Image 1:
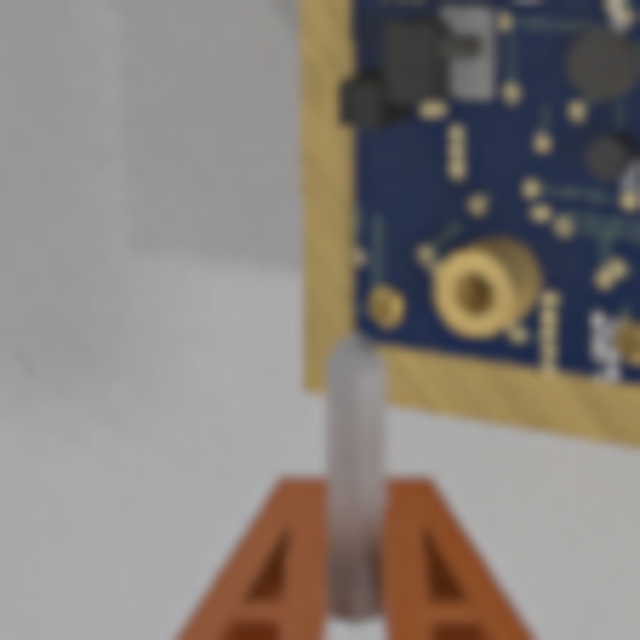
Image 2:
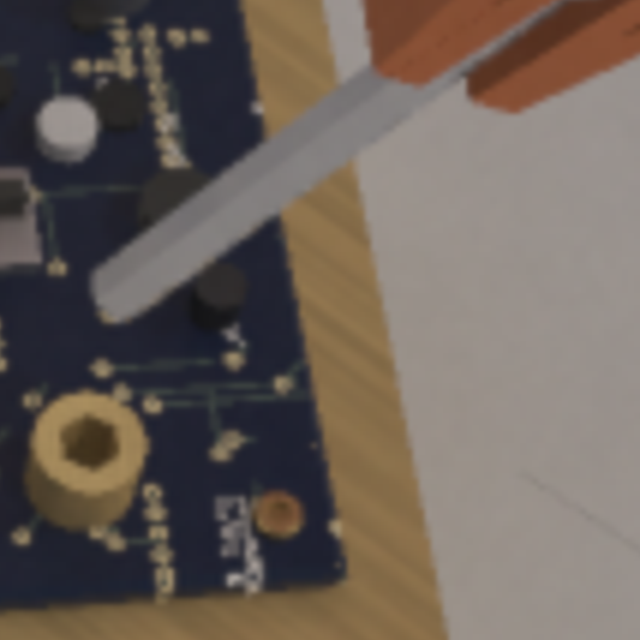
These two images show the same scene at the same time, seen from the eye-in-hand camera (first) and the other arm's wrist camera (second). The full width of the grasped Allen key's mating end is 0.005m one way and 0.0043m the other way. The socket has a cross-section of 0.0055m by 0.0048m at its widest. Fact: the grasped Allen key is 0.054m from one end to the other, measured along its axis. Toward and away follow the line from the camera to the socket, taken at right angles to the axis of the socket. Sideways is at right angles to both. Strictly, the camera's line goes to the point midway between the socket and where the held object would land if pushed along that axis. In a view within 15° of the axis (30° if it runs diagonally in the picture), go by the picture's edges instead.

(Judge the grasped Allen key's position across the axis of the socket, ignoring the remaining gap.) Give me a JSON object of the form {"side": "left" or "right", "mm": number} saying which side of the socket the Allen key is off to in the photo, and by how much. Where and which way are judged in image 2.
{"side": "left", "mm": 1.1}
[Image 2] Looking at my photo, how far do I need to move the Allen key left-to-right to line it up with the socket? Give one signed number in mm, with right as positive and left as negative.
+1.1 mm
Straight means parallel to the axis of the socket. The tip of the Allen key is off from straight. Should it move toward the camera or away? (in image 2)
away
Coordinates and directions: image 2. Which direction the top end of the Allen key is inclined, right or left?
It is inclined to the right.
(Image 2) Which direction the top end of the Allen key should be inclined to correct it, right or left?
It should be inclined to the left.
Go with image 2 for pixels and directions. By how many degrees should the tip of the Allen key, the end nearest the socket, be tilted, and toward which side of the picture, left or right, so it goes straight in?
28° to the right
